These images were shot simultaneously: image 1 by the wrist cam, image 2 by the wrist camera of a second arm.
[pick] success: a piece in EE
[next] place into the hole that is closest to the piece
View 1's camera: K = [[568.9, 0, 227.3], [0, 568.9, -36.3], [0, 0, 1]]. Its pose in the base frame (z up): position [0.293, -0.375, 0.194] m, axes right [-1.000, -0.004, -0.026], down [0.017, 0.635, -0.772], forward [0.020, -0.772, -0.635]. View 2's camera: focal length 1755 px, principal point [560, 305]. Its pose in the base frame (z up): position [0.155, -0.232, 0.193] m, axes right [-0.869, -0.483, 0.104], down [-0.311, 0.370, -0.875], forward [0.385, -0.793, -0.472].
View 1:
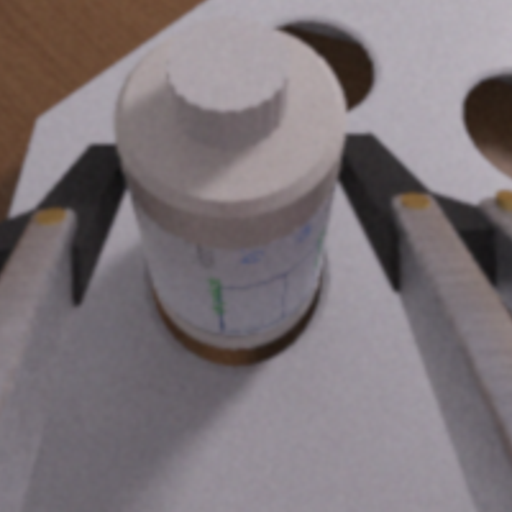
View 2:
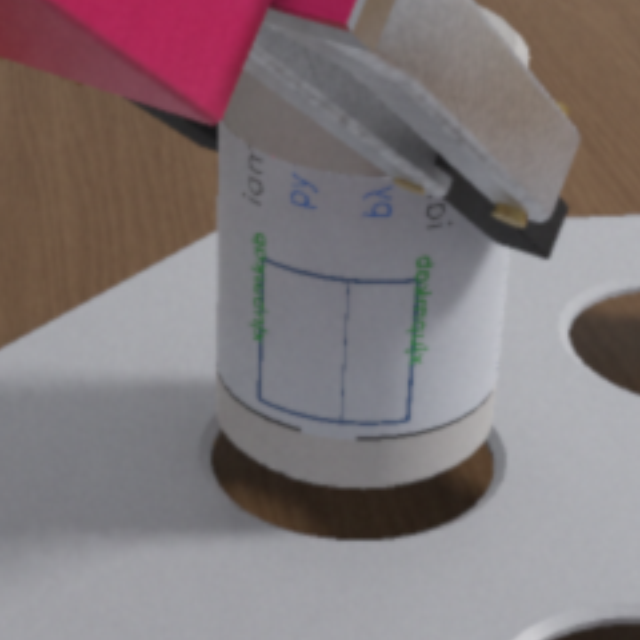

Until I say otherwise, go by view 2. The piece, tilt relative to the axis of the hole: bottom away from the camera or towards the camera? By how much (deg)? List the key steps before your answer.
If it were straight, the piece would be seen about 58° from end-on
It's seen about 58° from end-on
Its rear end leans 58 - 58 = 0°
So: 0°
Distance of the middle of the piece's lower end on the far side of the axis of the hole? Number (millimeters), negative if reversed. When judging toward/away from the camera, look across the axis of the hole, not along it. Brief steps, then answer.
View 2: bottom at [355, 416], hole at [354, 450]
View 1: bottom at [235, 254], hole at [236, 264]
Let g be the gap along the axis, d the offset away from view 2's camera, and s the offset to the right in view 2
s ≈ -0.2 mm
In view 2 it looks 5.8 mm out along the axis: 0.83 g + 0.55 d = 5.8
In view 1 it looks 2.5 mm out along the axis: 0.39 g + 0.79 d + 0.48 s = 2.5
Solving: g = 7.1 mm, d = -0.2 mm
So: -0.2
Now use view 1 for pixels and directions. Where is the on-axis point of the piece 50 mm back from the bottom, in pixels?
[231, 153]
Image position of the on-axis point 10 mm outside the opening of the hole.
[235, 248]
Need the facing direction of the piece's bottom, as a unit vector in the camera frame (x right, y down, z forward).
[0.03, 0.77, 0.64]
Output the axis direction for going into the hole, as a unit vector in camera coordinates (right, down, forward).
[0.03, 0.77, 0.63]
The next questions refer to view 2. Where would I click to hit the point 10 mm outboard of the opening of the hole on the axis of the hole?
[357, 401]
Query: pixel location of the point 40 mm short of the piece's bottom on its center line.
[367, 204]
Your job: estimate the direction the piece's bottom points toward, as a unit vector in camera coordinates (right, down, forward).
[-0.10, 0.88, 0.47]
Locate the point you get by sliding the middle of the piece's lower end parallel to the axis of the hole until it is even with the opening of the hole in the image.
[353, 450]
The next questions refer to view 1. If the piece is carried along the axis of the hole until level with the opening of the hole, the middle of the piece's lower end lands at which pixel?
[235, 265]
